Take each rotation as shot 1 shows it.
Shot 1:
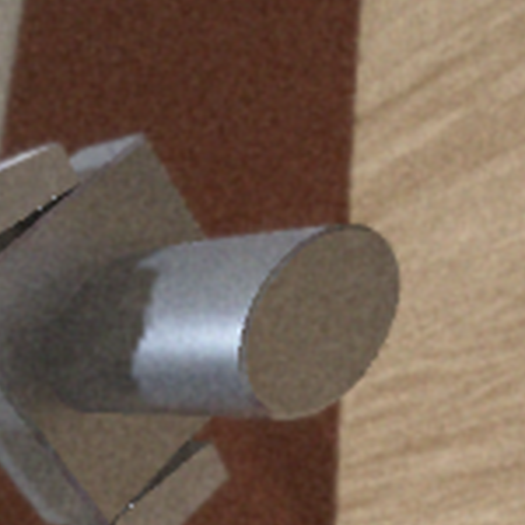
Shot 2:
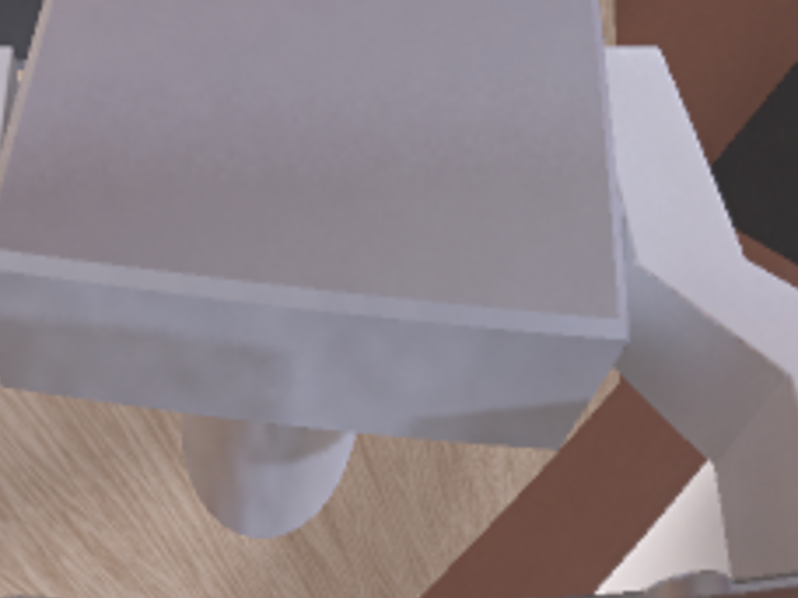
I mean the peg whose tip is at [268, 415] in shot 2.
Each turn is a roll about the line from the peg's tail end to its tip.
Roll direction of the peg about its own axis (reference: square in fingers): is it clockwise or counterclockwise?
counterclockwise
